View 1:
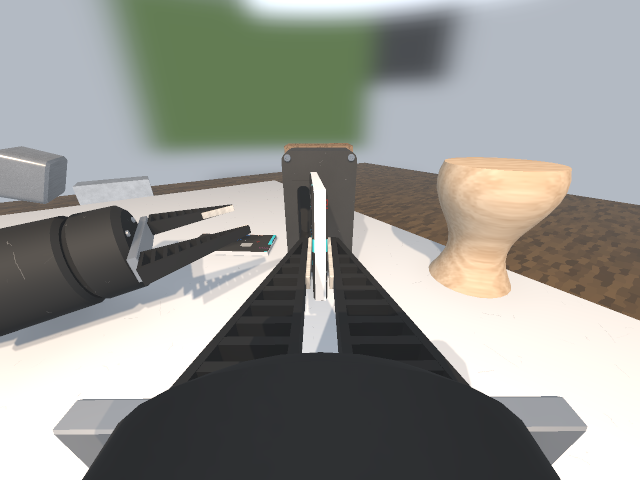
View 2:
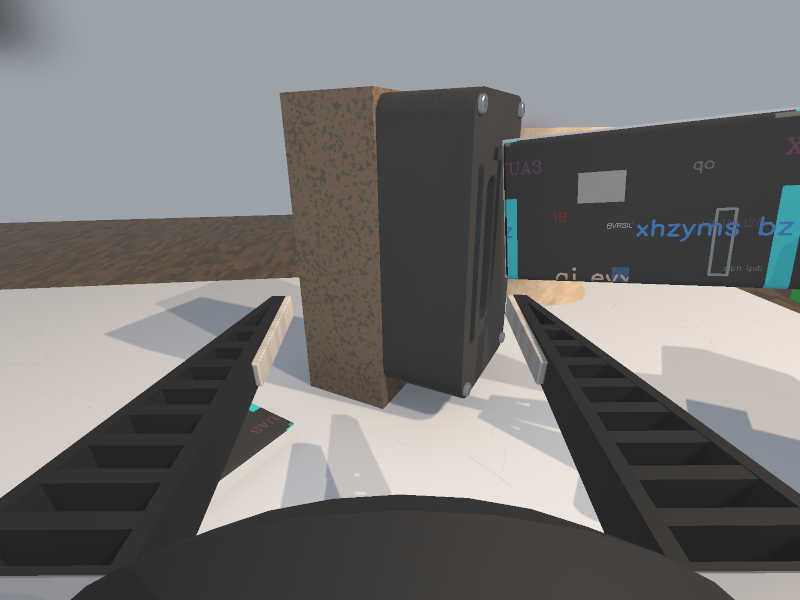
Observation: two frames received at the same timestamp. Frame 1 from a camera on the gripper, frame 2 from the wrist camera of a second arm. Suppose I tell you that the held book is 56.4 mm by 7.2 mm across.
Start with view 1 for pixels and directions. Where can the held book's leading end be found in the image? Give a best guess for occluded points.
(314, 203)
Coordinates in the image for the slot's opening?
(304, 217)
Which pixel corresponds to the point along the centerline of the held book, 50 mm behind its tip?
(315, 216)
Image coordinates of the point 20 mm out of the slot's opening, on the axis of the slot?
(303, 225)
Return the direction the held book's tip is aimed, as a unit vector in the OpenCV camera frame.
[-0.05, -0.33, 0.94]
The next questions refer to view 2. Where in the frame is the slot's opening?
(487, 253)
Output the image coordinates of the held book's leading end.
(505, 212)
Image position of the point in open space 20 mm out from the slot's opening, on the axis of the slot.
(537, 258)
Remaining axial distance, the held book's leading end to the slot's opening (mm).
3.7 mm
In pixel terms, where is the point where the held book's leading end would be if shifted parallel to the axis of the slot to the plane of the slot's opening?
(496, 212)
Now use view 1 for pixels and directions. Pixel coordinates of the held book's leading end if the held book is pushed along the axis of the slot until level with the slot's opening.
(314, 202)
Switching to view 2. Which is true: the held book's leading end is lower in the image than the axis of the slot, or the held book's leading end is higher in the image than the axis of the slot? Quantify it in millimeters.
Higher, 17.0 mm
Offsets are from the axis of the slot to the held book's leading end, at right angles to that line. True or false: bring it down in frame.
True
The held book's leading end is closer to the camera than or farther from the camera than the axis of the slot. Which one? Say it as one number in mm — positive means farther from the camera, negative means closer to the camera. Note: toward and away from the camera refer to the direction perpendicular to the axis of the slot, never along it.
5.9
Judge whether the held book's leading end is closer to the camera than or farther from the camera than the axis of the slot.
Farther
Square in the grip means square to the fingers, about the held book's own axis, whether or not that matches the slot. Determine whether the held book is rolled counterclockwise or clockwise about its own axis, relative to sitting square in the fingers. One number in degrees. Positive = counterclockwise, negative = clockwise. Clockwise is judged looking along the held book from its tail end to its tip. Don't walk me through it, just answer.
0
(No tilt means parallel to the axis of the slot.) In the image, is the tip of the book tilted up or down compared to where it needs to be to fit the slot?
down
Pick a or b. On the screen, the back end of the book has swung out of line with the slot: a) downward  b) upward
b
